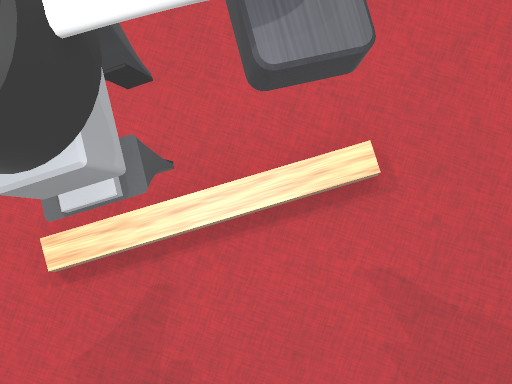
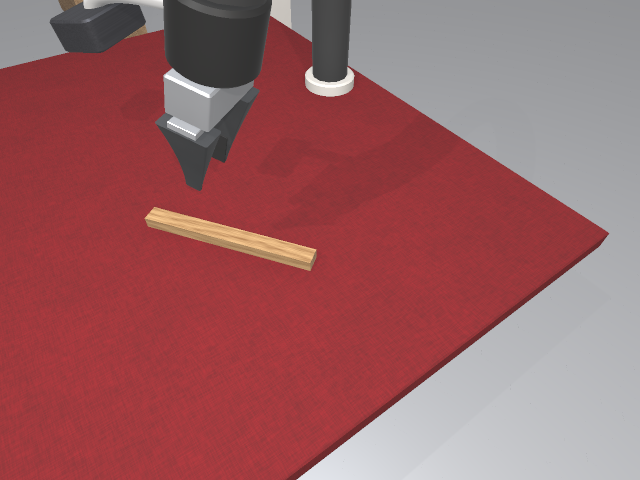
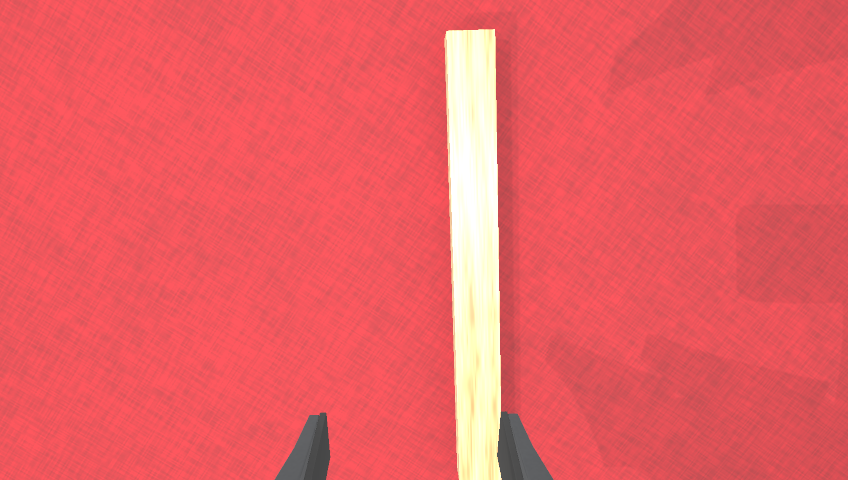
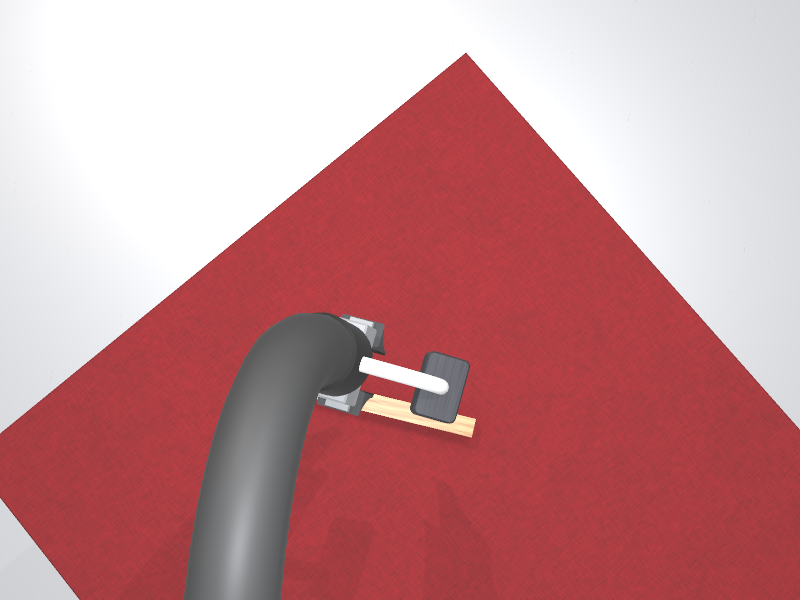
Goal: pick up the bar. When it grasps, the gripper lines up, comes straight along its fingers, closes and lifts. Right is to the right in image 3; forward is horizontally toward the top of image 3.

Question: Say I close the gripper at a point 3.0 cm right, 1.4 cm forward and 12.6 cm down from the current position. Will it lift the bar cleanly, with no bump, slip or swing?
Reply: Yes.
